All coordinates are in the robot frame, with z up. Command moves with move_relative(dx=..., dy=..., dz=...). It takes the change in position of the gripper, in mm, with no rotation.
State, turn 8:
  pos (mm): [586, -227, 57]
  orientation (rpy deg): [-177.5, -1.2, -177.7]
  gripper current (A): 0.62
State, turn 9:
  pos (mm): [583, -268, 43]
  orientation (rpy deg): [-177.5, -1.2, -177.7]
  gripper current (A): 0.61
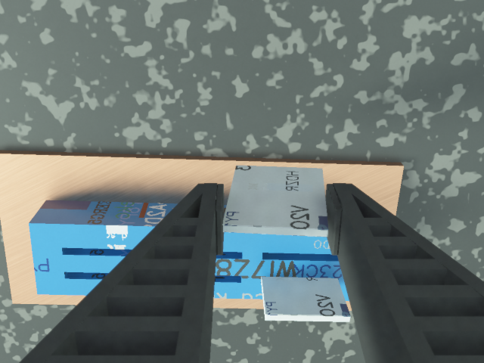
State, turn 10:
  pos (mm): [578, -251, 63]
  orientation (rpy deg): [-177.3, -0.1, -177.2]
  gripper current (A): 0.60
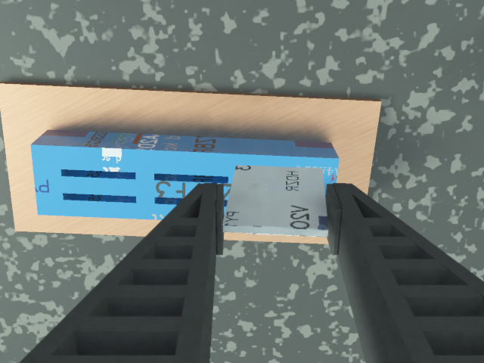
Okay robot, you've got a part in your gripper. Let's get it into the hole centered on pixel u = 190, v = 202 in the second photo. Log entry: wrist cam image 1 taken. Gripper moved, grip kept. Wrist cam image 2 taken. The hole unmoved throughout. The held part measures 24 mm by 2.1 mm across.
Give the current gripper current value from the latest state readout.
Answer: 0.60 A

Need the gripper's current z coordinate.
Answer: 63
